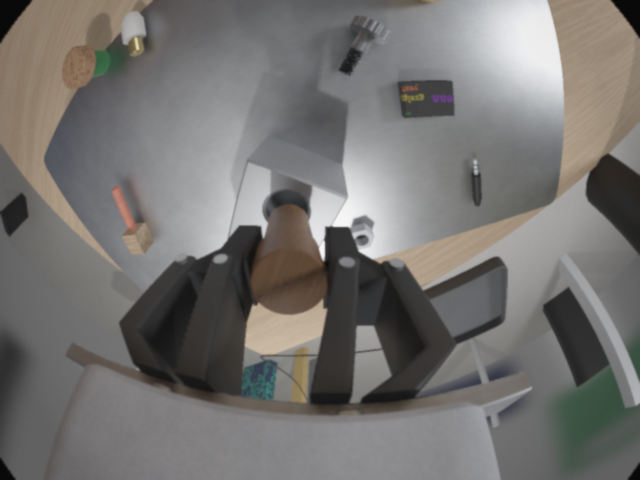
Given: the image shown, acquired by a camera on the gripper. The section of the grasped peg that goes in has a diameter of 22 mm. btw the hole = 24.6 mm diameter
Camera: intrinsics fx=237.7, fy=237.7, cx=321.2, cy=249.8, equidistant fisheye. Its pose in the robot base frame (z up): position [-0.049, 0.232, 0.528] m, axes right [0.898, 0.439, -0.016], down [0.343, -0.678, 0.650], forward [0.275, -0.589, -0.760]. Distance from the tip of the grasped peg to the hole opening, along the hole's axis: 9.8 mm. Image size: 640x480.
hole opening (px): (286,211)
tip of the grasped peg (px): (288,224)
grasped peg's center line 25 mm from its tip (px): (288,242)
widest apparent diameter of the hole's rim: 43 px
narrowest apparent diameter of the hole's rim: 37 px
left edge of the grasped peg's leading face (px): (268,220)
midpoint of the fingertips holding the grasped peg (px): (293,249)
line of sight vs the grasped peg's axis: 18 degrees
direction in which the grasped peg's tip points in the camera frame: [-0.13, -0.41, 0.90]
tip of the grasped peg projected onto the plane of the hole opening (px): (290,214)
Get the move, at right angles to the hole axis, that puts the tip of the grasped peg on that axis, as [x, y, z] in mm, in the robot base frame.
[-3.0, 0.7, 0.0]
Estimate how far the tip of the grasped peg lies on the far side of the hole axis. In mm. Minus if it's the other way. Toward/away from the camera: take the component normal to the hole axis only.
1
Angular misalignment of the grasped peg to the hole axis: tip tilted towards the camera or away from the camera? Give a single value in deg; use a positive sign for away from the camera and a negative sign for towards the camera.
17
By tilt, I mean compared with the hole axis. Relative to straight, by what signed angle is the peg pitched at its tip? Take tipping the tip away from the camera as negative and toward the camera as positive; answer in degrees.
-17°
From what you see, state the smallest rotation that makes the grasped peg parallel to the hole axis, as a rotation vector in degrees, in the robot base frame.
[18, -1, 0]
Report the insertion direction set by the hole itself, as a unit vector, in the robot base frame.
[0.00, 0.00, -1.00]
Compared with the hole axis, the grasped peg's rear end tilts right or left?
right
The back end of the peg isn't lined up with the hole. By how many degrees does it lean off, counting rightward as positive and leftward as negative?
+4°
